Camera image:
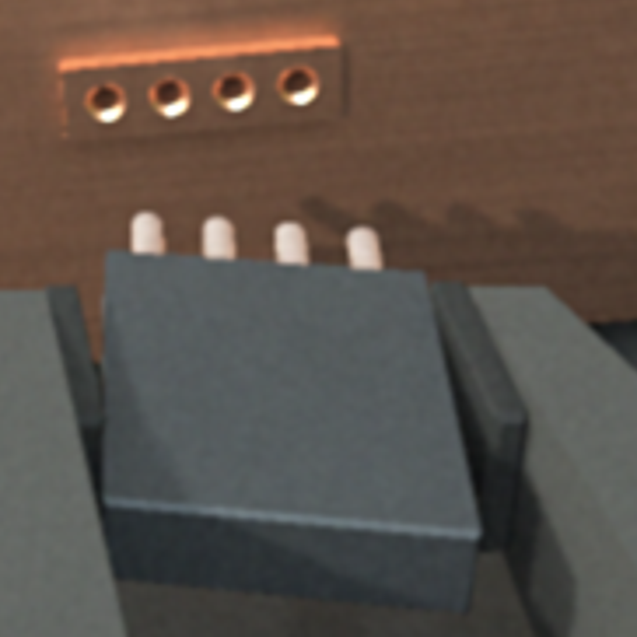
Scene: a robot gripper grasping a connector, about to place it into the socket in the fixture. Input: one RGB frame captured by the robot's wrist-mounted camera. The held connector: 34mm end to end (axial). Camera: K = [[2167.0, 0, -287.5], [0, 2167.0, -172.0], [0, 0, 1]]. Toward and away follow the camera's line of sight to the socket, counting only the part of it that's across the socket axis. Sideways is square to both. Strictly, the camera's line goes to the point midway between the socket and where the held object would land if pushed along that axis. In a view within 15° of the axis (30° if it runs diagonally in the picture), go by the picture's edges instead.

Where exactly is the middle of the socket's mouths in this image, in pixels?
(201,93)
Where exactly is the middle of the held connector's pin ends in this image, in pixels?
(254,232)
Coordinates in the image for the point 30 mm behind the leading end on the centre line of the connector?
(281,510)
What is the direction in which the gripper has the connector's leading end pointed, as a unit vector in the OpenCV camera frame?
[0.17, -0.39, 0.90]
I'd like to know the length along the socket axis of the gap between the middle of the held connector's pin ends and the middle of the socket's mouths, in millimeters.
18 mm
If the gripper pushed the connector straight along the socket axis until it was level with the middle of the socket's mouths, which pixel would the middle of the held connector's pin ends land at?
(209,110)
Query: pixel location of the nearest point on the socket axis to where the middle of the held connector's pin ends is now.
(245,214)
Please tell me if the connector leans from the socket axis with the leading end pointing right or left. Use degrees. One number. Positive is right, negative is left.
8
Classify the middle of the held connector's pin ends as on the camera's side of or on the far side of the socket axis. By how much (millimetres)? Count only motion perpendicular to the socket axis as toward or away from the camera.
Far side, 2 mm
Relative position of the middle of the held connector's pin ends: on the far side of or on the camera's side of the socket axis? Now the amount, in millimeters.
Far side, 2 mm
